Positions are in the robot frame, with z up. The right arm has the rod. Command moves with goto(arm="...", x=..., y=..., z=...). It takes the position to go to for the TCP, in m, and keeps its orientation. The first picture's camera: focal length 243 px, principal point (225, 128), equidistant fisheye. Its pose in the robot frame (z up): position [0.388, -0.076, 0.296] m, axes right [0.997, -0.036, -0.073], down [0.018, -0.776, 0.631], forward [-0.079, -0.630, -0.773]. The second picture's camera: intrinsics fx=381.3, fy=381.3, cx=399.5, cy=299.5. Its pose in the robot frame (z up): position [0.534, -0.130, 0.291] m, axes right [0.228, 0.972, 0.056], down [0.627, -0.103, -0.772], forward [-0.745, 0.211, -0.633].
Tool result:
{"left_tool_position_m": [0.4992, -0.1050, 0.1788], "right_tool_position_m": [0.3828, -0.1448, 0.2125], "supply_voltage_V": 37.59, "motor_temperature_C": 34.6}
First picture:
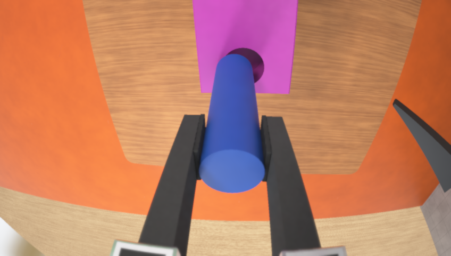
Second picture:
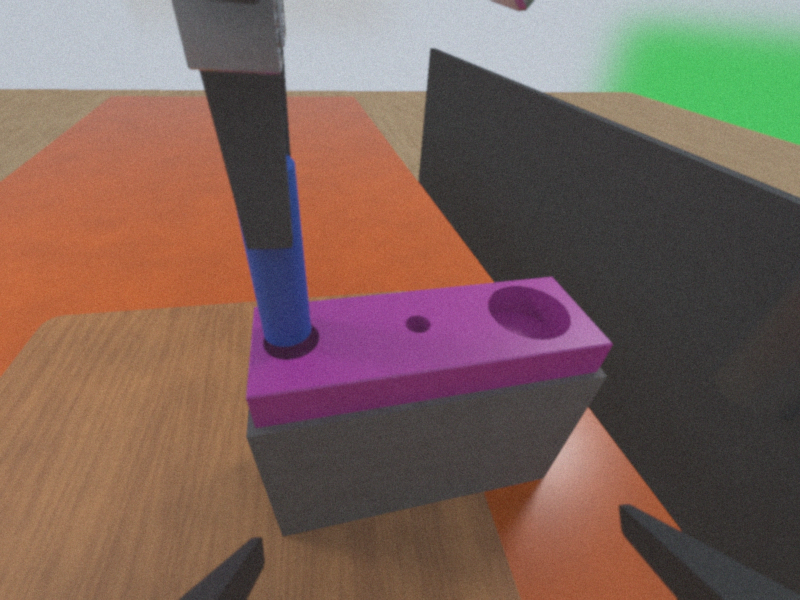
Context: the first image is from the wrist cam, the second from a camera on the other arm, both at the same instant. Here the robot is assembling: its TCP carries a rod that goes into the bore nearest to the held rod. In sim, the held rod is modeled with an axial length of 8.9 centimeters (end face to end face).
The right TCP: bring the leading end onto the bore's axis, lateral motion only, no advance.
goto(arm="right", x=0.3887, y=-0.1431, z=0.2125)
